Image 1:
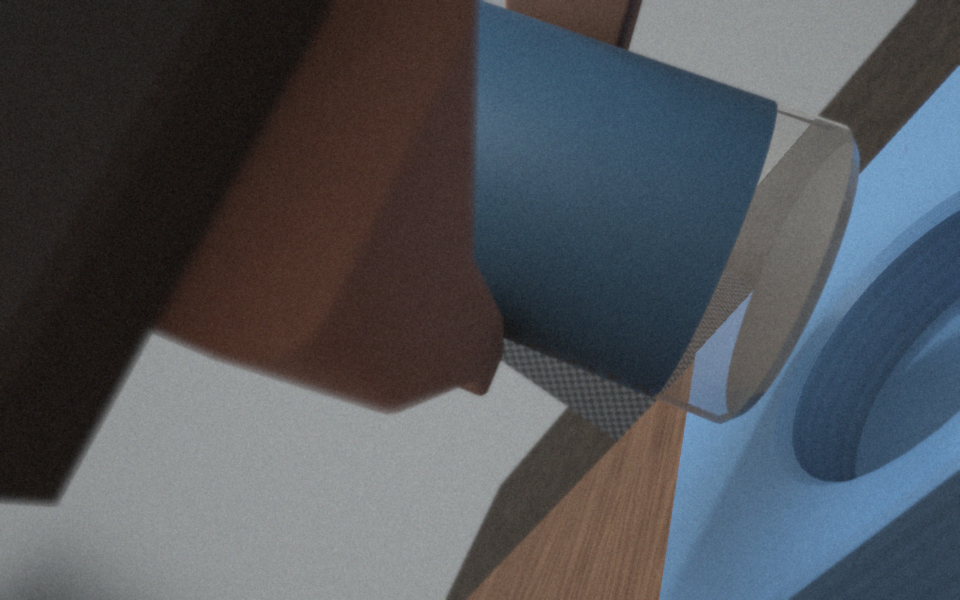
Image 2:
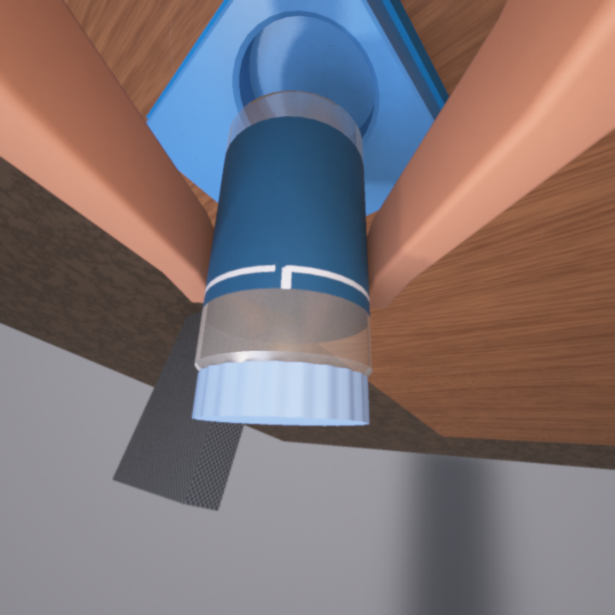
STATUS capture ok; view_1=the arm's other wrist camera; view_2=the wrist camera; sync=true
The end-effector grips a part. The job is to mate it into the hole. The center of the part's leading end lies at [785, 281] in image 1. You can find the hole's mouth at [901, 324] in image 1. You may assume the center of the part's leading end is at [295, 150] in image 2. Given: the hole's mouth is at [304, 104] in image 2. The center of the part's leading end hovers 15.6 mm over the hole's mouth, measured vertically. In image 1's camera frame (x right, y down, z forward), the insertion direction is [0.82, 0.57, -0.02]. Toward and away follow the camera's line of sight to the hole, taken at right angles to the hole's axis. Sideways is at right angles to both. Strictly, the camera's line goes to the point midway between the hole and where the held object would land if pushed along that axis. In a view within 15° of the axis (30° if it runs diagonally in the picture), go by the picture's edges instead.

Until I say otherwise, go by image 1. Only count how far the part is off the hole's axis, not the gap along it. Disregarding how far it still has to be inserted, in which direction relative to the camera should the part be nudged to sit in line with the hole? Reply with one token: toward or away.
toward
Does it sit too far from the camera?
Yes.
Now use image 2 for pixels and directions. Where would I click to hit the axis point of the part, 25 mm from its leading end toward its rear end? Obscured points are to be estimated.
[293, 203]
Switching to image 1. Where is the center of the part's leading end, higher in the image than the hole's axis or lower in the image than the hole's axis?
Lower
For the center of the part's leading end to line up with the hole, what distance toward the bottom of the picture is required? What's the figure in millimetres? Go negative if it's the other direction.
-4.5
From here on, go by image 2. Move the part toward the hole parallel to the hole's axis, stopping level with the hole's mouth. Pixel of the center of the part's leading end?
[304, 127]
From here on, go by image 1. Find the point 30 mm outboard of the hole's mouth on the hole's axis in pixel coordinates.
[736, 212]
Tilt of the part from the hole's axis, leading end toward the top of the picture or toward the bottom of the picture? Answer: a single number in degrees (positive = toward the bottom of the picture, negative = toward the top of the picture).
-14
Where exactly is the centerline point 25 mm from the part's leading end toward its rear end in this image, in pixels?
[639, 227]
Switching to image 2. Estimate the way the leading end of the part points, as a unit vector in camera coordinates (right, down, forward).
[0.03, -0.93, 0.36]
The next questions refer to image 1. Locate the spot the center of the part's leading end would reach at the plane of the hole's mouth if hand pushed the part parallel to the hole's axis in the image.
[865, 336]
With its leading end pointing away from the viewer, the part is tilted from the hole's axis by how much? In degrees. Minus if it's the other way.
-3
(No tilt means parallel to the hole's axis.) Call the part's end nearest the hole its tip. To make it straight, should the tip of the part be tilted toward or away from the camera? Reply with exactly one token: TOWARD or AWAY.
AWAY
